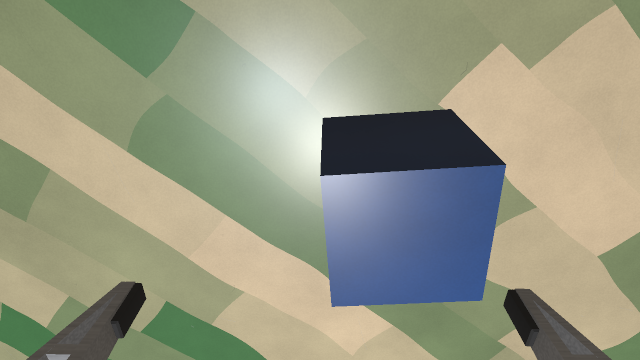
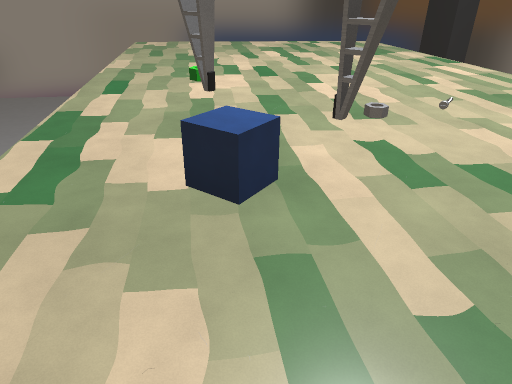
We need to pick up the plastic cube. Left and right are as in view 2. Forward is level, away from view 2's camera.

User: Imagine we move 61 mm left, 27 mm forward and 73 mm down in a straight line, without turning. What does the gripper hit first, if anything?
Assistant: The plastic cube
